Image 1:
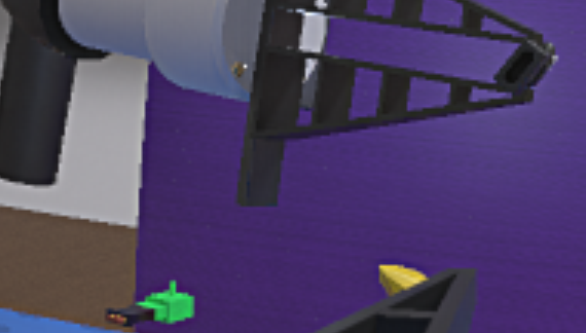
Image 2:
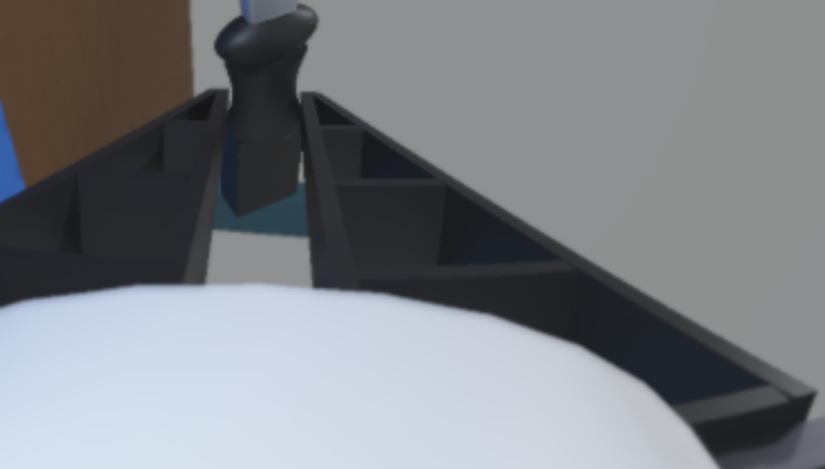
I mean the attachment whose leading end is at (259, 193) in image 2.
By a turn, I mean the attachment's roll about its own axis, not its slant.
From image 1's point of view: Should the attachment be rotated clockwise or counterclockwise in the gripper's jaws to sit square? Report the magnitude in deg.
Counterclockwise, 30°
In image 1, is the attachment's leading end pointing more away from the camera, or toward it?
Toward
